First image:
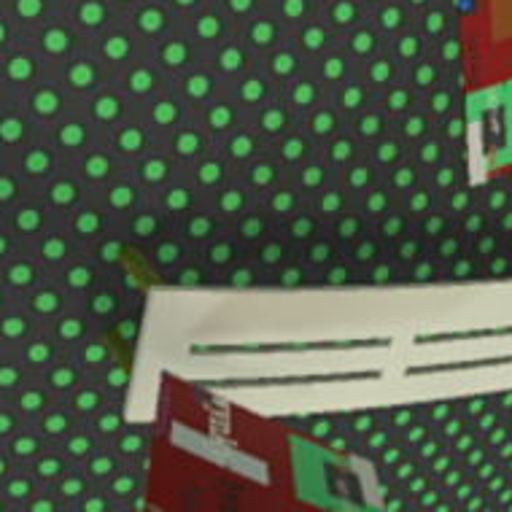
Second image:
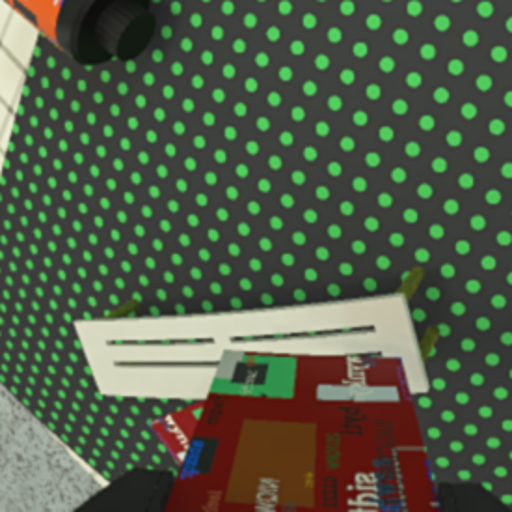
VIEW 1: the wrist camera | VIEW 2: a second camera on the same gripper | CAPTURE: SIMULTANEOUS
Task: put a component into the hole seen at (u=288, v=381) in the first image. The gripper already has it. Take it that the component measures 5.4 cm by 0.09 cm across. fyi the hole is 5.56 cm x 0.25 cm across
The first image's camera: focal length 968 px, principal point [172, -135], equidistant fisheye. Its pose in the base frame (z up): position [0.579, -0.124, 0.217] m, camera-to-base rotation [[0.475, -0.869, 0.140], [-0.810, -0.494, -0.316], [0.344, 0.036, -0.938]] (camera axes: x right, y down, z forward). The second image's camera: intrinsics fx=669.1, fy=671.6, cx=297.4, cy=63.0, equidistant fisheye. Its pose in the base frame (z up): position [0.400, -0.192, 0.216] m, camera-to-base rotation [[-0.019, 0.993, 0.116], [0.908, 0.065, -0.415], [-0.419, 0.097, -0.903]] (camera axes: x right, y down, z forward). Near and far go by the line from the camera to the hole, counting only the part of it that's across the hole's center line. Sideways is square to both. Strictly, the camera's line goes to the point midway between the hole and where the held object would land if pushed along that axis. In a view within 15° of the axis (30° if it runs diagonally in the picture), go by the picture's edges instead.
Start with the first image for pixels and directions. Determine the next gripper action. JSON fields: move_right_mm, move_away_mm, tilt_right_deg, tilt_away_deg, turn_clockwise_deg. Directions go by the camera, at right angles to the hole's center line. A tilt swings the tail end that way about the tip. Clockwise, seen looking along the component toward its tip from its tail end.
{"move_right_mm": 9.4, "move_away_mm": 9.2, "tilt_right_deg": 16, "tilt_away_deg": 18, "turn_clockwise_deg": -18}
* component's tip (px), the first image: [269, 420]
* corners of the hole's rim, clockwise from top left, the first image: [183, 380], [384, 370], [381, 378], [181, 389]
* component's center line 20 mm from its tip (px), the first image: [273, 466]
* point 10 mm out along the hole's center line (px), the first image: [307, 401]
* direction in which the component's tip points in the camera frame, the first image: [0.05, 0.05, 1.00]
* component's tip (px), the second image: [312, 355]
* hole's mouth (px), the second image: [298, 336]
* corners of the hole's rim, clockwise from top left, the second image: [229, 337], [373, 325], [375, 332], [231, 343]
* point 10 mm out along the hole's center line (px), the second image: [284, 349]
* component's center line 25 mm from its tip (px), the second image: [310, 393]
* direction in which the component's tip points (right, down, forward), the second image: [0.04, 0.01, 1.00]
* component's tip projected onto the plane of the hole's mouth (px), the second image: [332, 332]
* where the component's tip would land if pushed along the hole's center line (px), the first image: [239, 384]
